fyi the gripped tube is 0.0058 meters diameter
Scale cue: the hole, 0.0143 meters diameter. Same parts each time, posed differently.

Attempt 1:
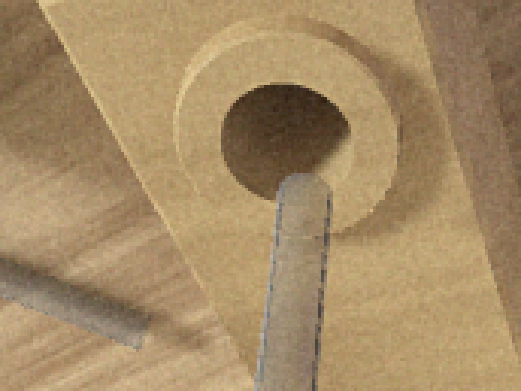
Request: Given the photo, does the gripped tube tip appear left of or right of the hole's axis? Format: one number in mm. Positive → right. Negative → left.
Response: 2
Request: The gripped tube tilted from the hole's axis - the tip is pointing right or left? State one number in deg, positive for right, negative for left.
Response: 0
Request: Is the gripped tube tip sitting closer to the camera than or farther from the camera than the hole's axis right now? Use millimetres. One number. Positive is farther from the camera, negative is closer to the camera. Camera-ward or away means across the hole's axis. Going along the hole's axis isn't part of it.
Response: 0
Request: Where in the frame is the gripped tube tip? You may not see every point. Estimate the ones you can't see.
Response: (305, 197)
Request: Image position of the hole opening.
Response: (287, 146)

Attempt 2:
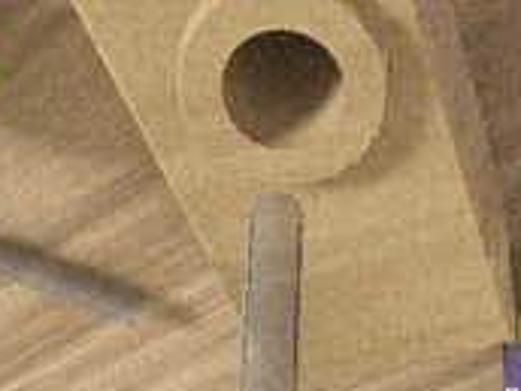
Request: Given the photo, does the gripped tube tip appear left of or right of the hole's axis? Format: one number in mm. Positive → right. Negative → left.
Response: 0
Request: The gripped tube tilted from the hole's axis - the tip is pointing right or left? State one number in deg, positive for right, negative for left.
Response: 0
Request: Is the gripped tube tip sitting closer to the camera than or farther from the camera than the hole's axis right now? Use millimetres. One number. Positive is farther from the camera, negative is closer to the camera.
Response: 0
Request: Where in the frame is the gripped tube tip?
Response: (276, 216)
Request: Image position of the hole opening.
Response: (283, 92)

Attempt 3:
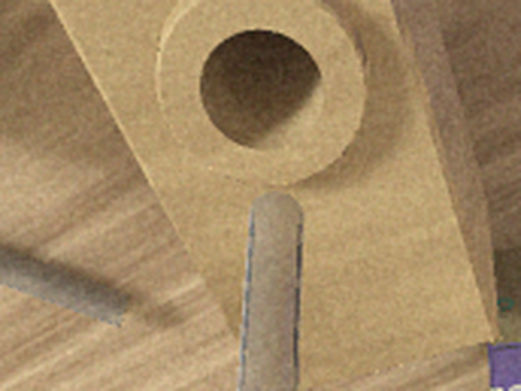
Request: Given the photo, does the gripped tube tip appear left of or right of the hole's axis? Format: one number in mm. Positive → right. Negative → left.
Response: 2
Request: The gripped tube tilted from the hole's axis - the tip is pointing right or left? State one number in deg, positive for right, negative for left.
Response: 0
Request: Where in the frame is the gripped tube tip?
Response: (276, 216)
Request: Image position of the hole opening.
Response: (262, 92)

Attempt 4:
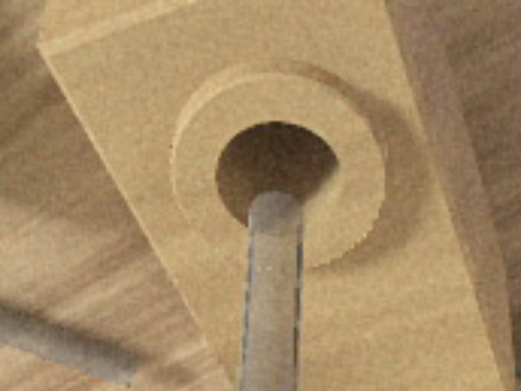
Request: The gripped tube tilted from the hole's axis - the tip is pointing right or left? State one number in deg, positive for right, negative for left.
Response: 0
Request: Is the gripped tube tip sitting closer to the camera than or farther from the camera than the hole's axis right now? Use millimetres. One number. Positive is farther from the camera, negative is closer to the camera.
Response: -3
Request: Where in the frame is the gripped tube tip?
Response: (276, 216)
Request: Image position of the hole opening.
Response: (279, 181)
